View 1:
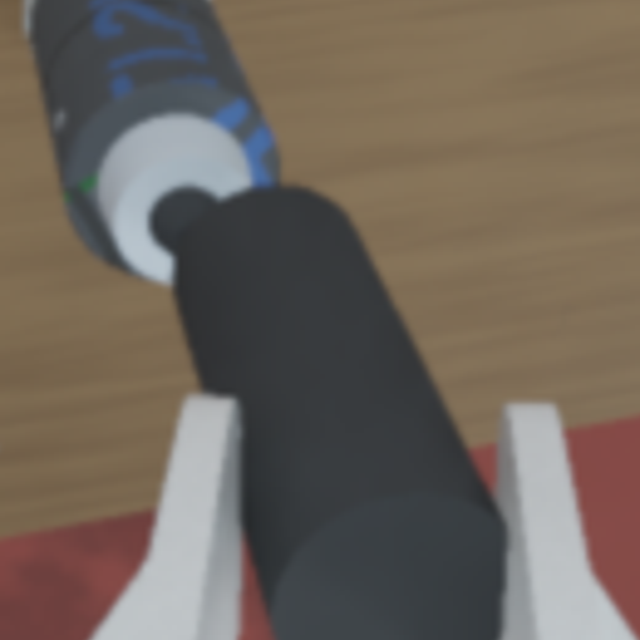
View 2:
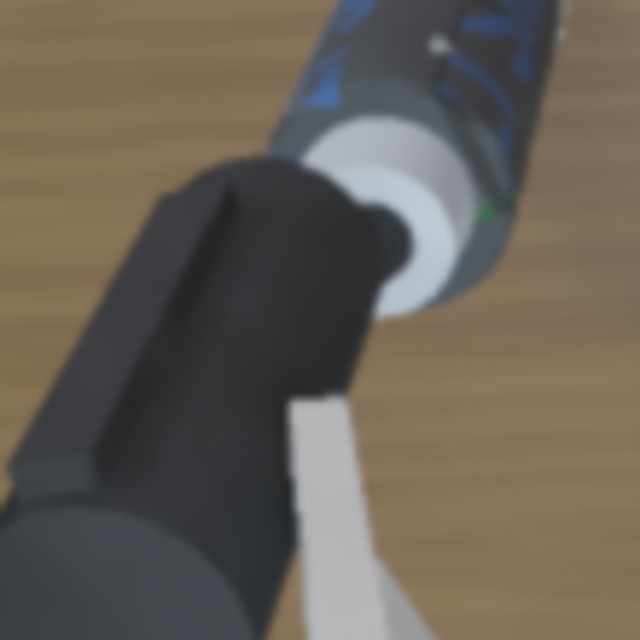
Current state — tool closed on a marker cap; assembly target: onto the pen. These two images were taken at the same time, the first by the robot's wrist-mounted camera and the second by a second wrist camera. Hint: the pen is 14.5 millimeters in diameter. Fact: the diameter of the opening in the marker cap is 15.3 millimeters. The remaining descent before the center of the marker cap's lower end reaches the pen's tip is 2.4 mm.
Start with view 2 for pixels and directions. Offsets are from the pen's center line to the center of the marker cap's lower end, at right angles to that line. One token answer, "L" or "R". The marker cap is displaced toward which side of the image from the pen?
L
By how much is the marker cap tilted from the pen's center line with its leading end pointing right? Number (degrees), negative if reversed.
0.0
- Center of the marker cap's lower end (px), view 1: (267, 270)
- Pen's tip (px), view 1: (194, 245)
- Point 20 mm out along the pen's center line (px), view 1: (232, 358)
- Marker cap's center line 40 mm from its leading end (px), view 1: (372, 533)
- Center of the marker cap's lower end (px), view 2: (270, 259)
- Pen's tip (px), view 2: (359, 271)
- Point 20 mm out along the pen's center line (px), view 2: (310, 404)
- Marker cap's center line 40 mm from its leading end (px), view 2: (138, 560)
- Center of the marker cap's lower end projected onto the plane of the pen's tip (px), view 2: (277, 245)
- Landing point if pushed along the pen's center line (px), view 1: (263, 258)
